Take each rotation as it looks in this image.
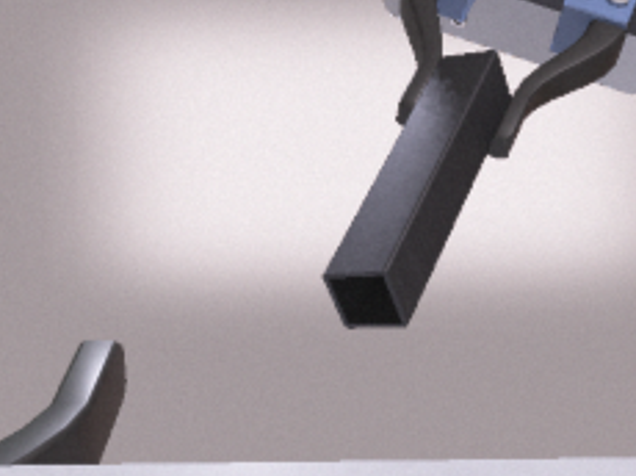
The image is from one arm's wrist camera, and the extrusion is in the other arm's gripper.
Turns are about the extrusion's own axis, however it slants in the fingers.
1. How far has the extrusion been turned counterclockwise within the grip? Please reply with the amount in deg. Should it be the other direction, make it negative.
29
